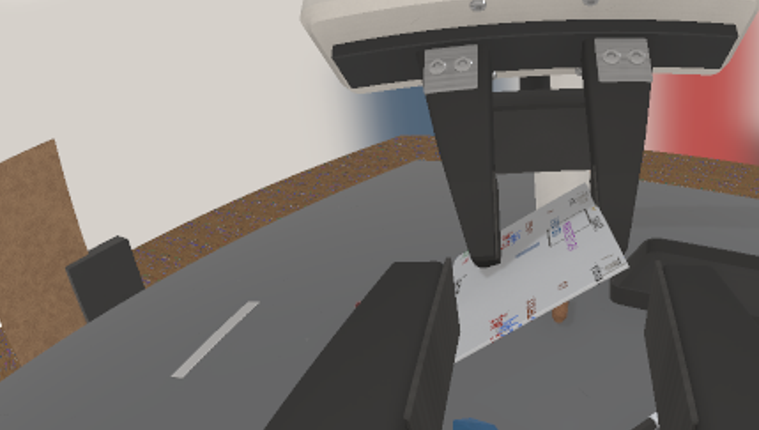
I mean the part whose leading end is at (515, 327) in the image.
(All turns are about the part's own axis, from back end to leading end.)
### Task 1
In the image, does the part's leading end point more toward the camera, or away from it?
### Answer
toward
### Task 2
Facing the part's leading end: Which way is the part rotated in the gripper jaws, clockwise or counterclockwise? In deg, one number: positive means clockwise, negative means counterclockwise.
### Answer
-28
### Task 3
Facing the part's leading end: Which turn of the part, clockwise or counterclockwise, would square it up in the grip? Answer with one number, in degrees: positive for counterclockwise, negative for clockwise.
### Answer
-28
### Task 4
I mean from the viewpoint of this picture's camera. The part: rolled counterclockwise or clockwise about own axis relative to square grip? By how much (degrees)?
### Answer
28 degrees counterclockwise
